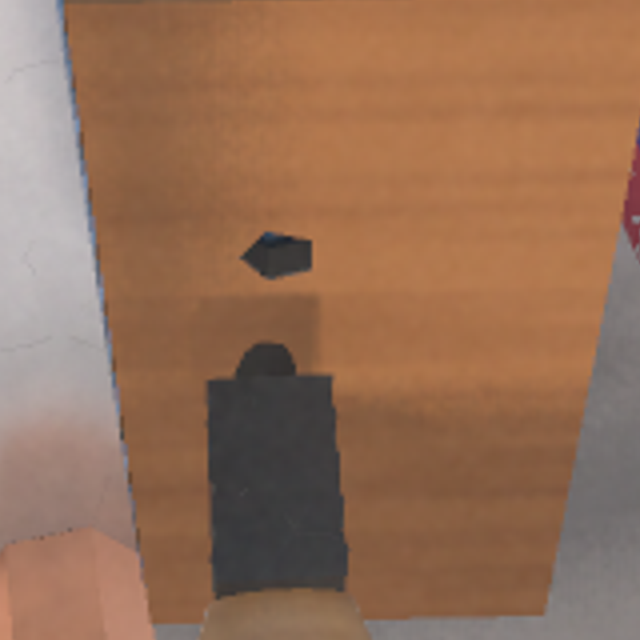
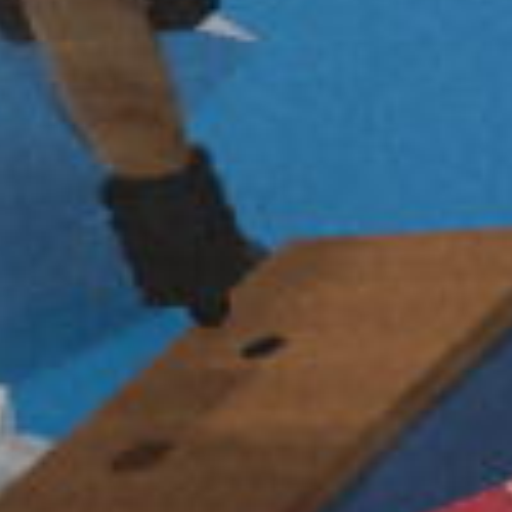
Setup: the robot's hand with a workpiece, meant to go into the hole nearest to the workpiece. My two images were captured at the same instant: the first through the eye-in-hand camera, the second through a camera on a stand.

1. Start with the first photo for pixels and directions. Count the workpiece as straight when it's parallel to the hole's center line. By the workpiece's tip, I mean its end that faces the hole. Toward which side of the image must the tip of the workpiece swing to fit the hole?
Right
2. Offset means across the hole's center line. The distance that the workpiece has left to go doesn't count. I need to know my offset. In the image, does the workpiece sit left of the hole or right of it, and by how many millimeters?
Left of it, 1.2 mm
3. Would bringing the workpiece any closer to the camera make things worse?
No
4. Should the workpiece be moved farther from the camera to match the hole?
No
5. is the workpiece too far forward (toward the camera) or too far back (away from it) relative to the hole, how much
too far back, 4.7 mm
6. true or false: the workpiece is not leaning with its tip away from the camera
true
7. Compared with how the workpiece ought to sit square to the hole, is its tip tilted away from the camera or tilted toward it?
Toward it
